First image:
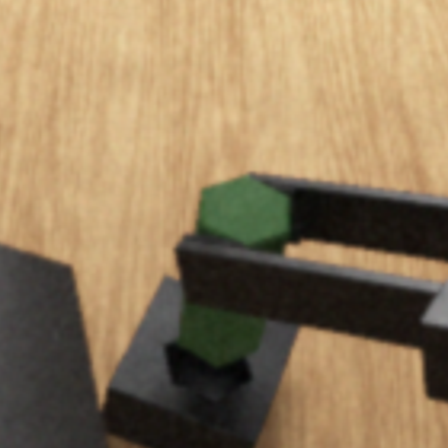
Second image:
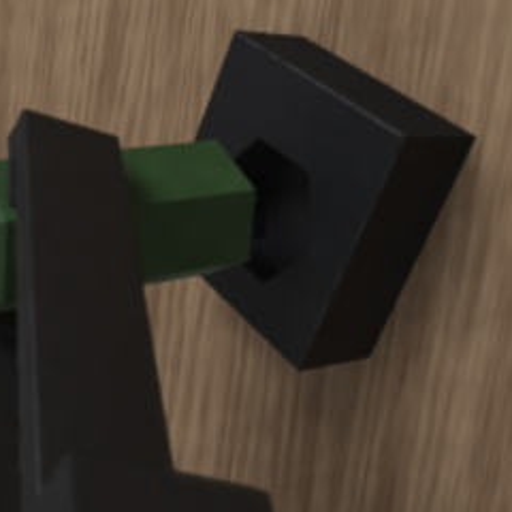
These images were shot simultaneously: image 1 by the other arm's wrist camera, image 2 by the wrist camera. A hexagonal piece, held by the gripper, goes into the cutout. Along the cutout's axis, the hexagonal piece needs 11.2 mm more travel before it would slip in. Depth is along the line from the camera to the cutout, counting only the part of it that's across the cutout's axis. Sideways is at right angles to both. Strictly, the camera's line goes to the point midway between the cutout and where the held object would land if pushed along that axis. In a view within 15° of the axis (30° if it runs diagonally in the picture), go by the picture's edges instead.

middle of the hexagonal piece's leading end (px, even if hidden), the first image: (218, 330)
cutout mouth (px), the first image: (208, 362)
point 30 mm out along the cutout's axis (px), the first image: (231, 281)
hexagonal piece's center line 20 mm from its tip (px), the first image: (230, 279)
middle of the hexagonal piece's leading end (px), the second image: (214, 207)
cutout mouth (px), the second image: (260, 209)
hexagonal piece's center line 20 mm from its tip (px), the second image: (112, 221)
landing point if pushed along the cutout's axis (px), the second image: (262, 205)
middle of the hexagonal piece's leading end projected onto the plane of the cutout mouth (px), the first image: (209, 359)
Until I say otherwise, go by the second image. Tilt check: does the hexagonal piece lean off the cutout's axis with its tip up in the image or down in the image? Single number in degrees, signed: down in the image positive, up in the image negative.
-4
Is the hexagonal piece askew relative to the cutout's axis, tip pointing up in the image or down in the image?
up
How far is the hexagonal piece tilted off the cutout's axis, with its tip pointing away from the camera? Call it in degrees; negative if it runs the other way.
-4
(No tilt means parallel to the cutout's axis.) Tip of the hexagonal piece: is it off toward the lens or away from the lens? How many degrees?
Toward the lens, 4°
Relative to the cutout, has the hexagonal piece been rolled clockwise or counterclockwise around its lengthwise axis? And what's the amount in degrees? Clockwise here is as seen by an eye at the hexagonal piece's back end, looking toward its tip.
13 deg clockwise
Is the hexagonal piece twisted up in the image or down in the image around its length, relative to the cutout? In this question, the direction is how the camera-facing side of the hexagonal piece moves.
down
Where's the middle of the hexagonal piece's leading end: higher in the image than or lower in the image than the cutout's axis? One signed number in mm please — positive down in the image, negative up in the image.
-0.8
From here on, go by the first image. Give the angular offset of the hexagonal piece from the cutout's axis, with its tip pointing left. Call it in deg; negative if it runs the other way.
-2
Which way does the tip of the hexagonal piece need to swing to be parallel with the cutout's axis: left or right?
left
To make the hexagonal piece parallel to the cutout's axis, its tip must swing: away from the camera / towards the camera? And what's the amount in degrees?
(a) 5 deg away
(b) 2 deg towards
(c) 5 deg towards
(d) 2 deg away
c
